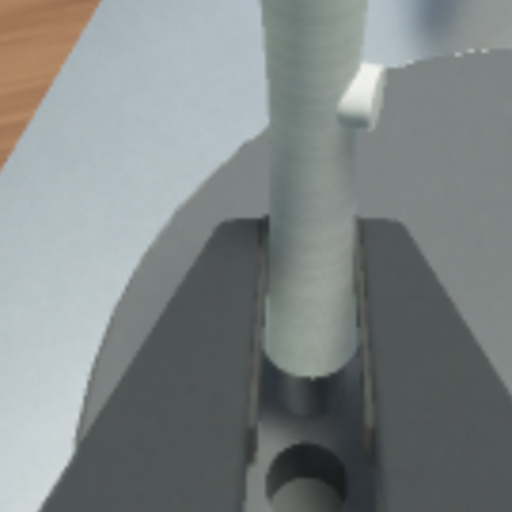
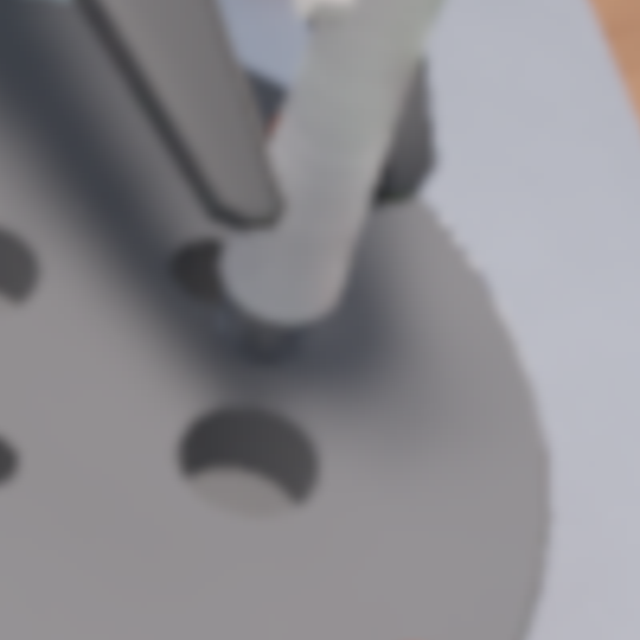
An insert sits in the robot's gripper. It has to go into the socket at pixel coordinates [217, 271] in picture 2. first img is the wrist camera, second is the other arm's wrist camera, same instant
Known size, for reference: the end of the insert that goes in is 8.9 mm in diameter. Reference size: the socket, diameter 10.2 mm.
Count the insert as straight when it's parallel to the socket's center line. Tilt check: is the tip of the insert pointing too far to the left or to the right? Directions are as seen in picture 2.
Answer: left
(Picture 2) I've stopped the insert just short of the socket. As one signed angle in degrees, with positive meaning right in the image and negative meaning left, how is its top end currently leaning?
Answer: 4°
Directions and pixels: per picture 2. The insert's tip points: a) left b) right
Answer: a
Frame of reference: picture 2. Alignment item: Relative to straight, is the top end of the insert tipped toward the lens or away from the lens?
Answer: The top end is tipped 8° toward the lens.
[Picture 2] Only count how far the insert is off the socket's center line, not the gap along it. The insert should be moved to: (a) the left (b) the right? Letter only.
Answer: a
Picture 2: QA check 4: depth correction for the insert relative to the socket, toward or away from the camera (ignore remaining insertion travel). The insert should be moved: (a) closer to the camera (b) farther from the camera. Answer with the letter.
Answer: b
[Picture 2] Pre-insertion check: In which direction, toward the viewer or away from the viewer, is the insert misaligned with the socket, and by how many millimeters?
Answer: Toward the viewer, 10 mm
